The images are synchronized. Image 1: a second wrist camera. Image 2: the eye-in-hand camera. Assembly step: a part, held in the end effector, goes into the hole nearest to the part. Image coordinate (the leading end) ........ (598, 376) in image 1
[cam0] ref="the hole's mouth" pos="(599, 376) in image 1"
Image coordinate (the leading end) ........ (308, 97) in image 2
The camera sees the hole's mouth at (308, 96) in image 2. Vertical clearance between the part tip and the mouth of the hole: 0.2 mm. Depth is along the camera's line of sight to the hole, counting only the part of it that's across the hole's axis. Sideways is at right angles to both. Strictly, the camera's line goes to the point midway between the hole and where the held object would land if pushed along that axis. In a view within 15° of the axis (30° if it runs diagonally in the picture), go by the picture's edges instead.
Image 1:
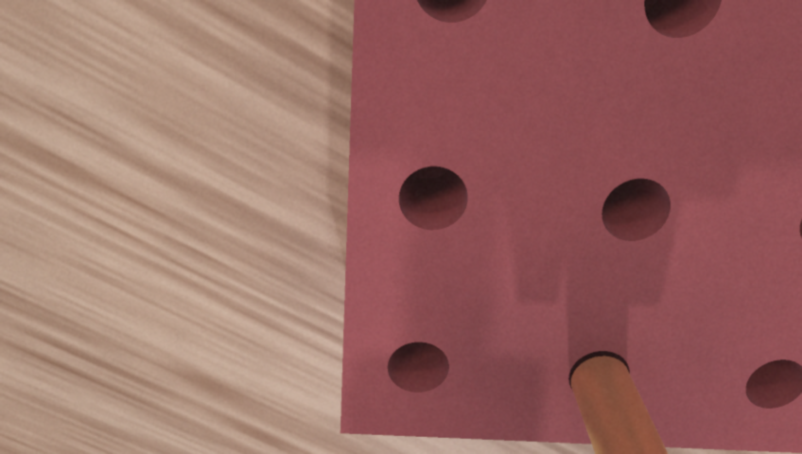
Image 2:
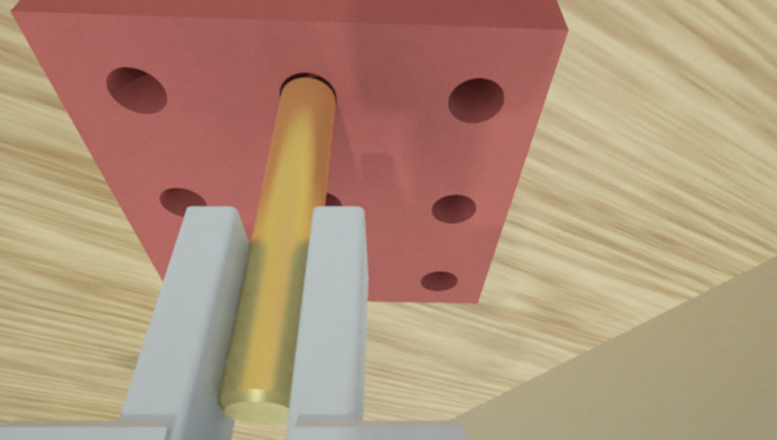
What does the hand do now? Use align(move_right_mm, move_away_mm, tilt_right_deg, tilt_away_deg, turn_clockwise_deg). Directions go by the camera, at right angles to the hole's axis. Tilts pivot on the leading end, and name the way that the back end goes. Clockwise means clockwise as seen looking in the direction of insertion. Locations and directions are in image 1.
align(0.1, 0.1, 0, 0, 0)
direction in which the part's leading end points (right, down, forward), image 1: [-0.01, -0.42, 0.91]
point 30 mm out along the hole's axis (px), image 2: (289, 214)
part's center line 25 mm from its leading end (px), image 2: (294, 192)
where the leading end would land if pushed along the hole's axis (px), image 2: (309, 96)
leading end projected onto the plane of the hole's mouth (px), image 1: (598, 376)

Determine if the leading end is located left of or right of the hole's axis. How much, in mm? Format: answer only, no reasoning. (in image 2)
0 mm
